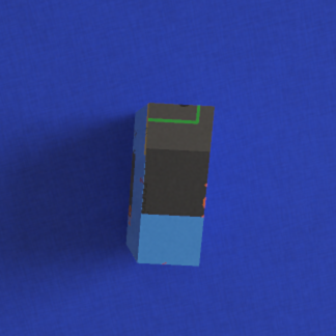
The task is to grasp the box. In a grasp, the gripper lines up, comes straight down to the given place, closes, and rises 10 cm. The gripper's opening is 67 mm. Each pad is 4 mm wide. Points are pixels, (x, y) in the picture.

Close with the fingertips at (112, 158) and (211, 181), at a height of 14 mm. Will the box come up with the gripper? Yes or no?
Yes
